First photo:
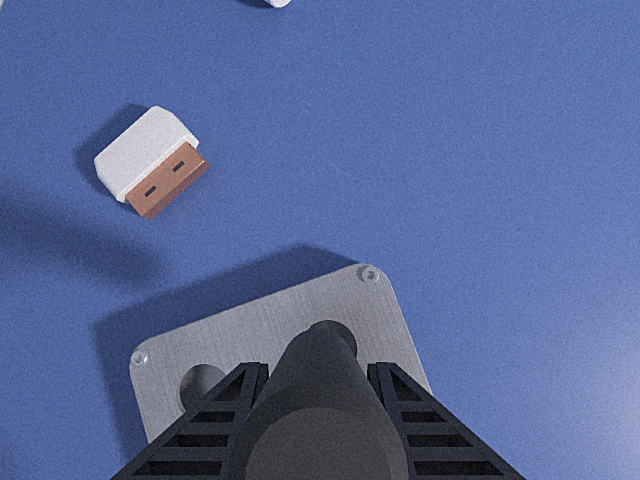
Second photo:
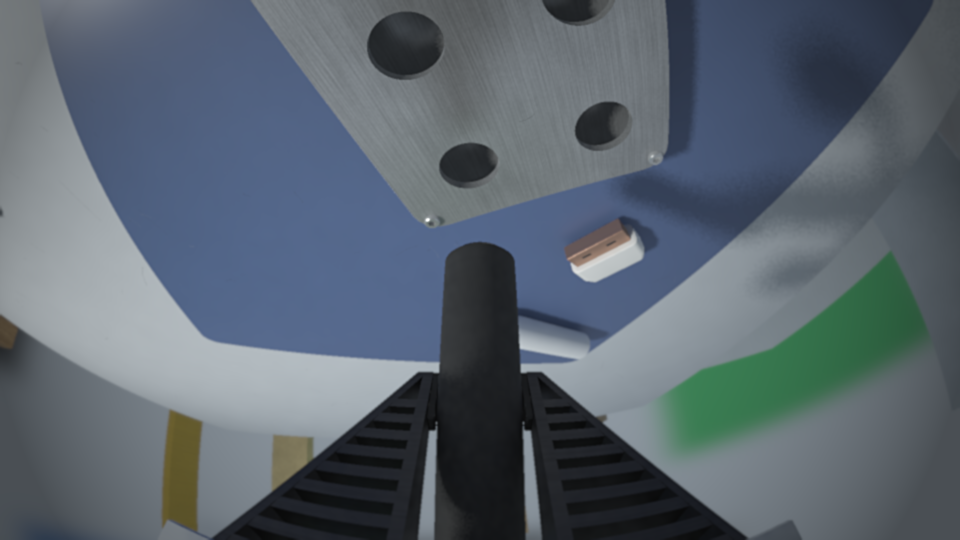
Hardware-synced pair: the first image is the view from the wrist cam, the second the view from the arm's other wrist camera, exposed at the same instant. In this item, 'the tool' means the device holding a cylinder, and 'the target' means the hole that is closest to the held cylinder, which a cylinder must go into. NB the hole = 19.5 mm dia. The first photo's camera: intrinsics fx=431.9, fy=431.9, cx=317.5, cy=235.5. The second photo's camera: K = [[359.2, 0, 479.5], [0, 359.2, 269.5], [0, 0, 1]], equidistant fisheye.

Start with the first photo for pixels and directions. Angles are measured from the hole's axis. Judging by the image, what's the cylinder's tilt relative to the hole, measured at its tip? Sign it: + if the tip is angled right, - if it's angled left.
-5°
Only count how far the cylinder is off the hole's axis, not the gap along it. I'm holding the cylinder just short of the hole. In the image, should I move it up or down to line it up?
down
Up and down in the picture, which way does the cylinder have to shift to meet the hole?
Down
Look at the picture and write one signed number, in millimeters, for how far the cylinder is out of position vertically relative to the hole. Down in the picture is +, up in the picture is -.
-1 mm
